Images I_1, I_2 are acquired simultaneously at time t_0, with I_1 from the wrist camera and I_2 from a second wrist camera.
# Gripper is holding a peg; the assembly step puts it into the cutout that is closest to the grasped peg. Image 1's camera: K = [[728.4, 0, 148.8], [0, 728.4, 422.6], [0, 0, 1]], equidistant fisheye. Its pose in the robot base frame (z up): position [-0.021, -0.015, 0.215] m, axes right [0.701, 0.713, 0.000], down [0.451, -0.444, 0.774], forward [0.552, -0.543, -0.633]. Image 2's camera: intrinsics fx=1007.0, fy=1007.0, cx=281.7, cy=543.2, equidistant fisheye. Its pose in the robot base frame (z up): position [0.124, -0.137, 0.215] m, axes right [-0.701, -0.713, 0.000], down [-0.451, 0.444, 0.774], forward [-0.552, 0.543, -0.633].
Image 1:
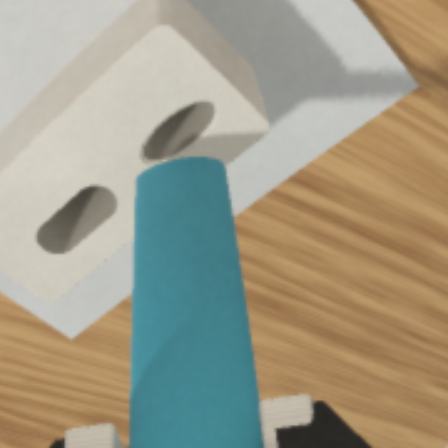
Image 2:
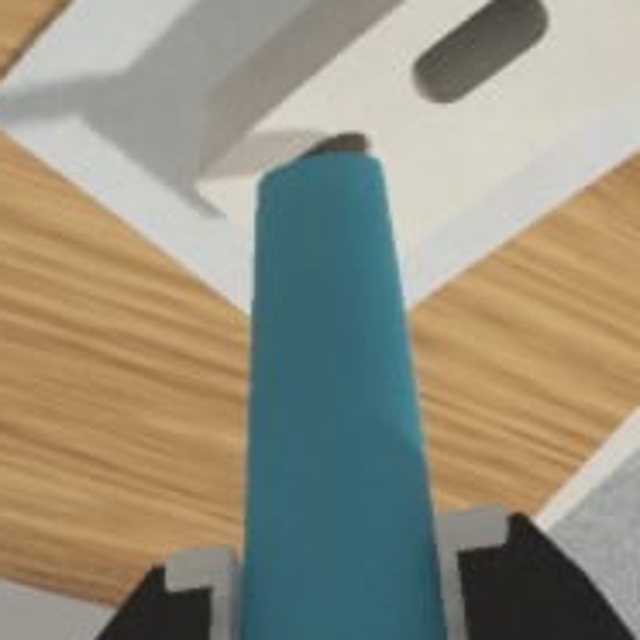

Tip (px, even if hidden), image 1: (180, 171)
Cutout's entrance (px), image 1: (179, 133)
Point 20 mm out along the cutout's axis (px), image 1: (181, 172)
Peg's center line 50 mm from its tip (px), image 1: (187, 298)
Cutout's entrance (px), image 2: (317, 175)
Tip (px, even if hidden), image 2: (319, 173)
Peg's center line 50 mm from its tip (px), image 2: (328, 346)
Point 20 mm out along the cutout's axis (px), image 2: (320, 230)
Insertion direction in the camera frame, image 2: [0.00, -0.77, 0.63]
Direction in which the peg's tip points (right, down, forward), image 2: [0.00, -0.77, 0.63]
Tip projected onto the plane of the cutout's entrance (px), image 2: (317, 148)
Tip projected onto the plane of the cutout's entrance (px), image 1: (178, 153)
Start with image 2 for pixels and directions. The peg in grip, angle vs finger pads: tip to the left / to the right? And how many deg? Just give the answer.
0°
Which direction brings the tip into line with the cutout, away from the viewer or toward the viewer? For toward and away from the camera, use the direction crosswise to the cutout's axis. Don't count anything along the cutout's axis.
Away
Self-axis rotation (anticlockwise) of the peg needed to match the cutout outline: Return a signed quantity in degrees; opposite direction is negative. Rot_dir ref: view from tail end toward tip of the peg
31
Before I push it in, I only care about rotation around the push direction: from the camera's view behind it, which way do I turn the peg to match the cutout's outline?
Counterclockwise
